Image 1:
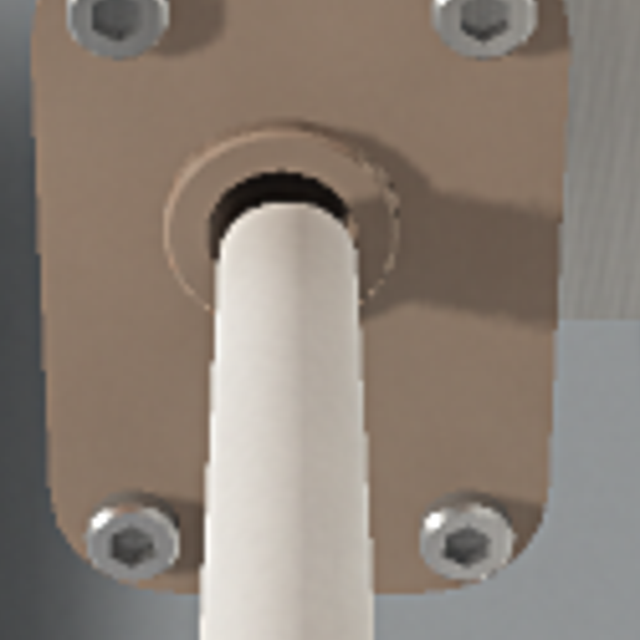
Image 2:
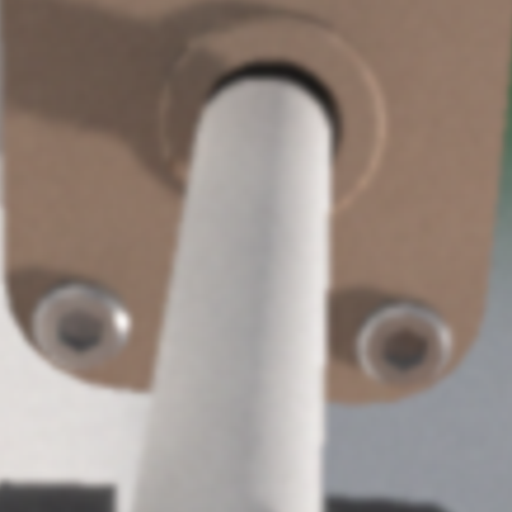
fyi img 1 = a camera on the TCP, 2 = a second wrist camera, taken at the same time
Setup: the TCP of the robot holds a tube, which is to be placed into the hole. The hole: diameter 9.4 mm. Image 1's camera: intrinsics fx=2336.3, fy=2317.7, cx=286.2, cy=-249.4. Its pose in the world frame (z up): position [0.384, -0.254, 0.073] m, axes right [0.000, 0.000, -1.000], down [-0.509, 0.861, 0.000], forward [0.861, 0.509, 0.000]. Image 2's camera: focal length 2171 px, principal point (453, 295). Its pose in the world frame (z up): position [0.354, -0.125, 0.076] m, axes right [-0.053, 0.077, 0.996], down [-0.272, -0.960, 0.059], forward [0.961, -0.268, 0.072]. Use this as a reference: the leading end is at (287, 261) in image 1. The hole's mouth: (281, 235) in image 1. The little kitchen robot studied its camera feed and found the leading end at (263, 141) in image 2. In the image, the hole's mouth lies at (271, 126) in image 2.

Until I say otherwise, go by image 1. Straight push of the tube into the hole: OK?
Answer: Yes. It's lined up and straight, so push it straight in.
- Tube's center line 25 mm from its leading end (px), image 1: (287, 530)
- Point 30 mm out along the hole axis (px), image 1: (279, 558)
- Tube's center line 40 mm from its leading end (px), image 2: (231, 453)
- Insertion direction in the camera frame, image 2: [-0.04, -0.43, 0.90]
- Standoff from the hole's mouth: 2.8 mm
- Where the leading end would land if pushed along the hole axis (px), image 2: (265, 125)
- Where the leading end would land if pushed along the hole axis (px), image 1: (287, 236)
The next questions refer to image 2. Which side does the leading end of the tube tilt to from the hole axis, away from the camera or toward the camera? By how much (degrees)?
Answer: 0°
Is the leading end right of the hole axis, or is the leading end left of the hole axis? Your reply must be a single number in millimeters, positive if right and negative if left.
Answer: -0.4
